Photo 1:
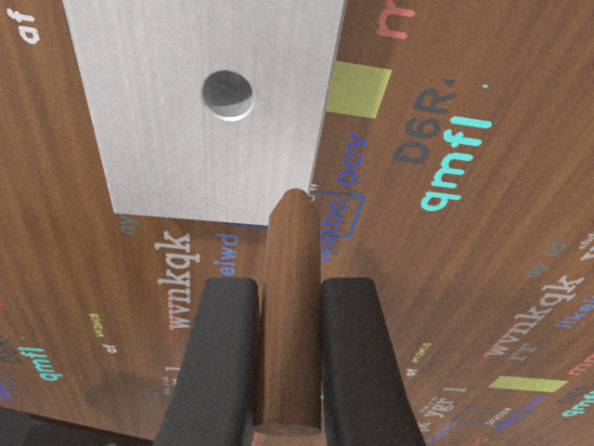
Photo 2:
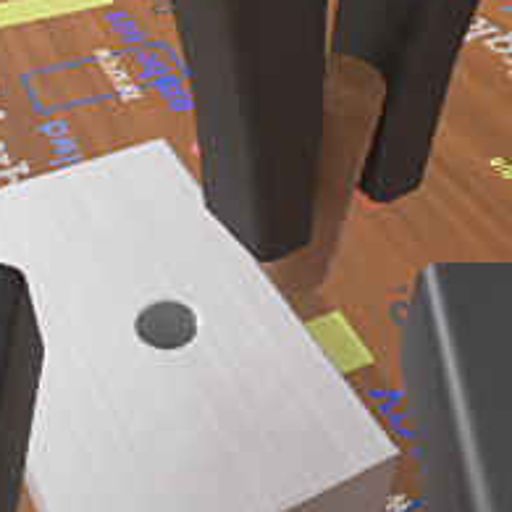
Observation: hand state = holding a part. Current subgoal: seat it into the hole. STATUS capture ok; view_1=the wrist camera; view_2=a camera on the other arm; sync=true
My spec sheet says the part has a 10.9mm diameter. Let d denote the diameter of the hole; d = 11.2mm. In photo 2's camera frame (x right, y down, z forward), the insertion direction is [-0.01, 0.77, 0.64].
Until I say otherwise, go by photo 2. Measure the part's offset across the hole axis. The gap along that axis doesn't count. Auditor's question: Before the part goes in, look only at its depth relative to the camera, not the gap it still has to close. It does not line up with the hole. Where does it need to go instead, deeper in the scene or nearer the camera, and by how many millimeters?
Deeper in the scene, 4 mm
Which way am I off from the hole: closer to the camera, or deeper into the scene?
Closer to the camera.
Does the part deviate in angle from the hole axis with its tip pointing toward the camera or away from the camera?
away
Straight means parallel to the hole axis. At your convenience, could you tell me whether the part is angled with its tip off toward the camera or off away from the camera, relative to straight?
Away
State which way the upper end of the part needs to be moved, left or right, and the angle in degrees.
Left, 4 degrees
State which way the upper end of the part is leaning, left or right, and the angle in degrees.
Right, 4 degrees
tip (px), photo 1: (295, 195)
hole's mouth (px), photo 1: (227, 96)
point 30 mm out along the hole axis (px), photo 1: (209, 184)
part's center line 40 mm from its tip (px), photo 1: (288, 386)
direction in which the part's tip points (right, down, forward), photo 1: [0.04, -0.82, 0.58]
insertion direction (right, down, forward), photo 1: [0.00, -0.71, 0.71]
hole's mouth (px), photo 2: (167, 323)
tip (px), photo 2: (290, 284)
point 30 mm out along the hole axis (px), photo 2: (163, 200)
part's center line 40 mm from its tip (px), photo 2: (333, 119)
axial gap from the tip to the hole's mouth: 15 mm
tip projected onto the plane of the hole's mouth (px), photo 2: (285, 342)
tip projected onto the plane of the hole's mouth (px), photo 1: (295, 153)
